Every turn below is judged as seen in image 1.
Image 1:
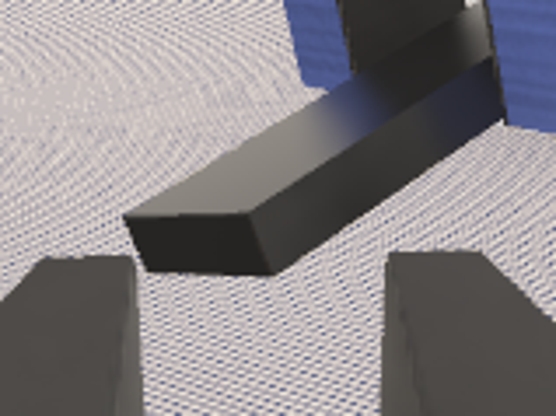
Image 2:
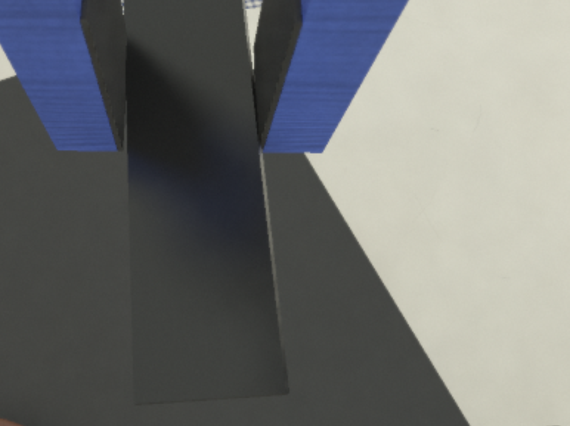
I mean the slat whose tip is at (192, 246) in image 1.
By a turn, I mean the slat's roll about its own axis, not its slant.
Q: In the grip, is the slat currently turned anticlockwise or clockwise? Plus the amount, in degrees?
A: Anticlockwise, 12°
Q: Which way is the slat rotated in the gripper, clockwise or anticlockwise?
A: Anticlockwise
